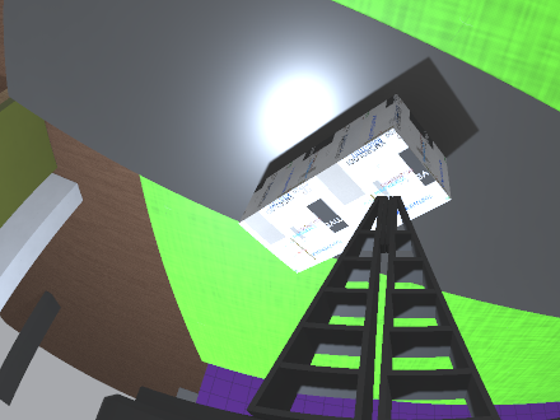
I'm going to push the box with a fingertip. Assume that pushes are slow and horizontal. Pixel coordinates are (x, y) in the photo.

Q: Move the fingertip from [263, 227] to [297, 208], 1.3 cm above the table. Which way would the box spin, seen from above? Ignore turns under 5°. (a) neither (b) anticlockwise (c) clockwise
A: a
